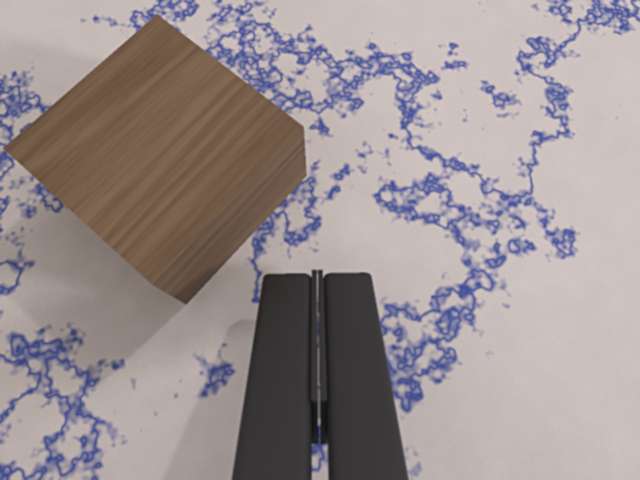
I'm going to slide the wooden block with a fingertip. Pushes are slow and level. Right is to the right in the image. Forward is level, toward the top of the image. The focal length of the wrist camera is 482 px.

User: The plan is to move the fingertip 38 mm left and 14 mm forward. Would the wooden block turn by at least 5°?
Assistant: Yes.
